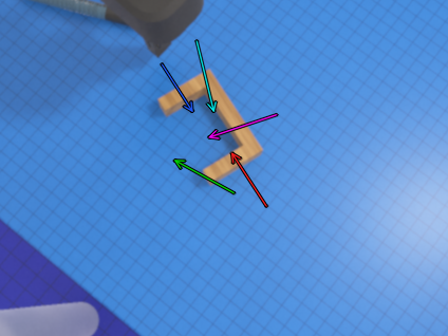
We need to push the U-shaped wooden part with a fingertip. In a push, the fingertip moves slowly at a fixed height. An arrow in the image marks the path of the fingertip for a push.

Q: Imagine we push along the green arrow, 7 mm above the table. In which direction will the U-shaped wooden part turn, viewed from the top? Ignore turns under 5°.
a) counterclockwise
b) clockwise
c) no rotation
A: b
